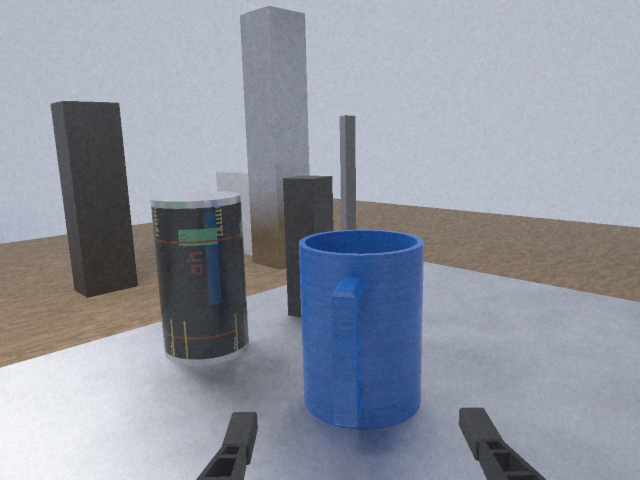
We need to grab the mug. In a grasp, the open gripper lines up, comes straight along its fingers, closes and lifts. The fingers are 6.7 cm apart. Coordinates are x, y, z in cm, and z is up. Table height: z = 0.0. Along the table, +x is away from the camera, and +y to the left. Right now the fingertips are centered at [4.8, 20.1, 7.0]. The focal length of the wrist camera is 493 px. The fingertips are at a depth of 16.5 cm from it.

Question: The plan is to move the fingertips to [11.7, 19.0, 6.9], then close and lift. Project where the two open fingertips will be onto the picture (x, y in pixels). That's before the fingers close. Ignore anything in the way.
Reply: [299, 339] and [441, 336]

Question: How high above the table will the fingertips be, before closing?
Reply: 6.9 cm

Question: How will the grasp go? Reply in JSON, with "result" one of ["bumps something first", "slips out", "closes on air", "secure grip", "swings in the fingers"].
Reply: {"result": "closes on air"}

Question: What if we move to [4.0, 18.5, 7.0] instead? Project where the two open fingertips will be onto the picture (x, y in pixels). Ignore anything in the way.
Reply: [303, 433] and [514, 429]

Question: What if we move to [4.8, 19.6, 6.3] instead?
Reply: [272, 439] and [471, 435]

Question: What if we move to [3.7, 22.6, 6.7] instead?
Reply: [173, 450] and [386, 446]
